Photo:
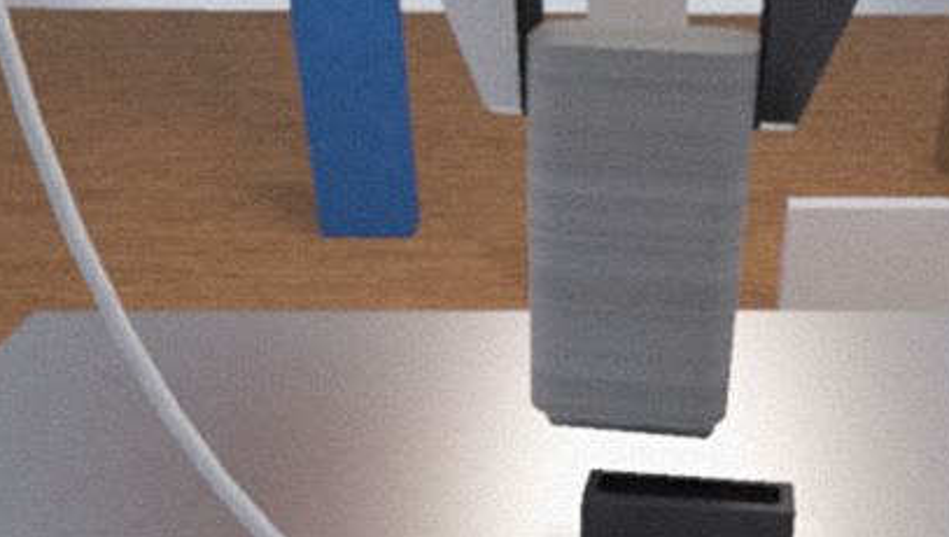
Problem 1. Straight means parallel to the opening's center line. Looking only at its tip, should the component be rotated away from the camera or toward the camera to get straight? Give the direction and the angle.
Toward the camera, 7.6°
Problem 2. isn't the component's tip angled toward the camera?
no
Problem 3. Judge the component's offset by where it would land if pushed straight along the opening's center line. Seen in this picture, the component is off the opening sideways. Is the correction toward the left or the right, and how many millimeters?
Toward the right, 10 mm
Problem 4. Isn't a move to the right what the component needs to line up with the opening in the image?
Yes
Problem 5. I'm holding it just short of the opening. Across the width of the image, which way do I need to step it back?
To the right.
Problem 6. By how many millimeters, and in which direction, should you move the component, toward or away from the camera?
9 mm toward the camera
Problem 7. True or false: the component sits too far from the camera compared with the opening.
True
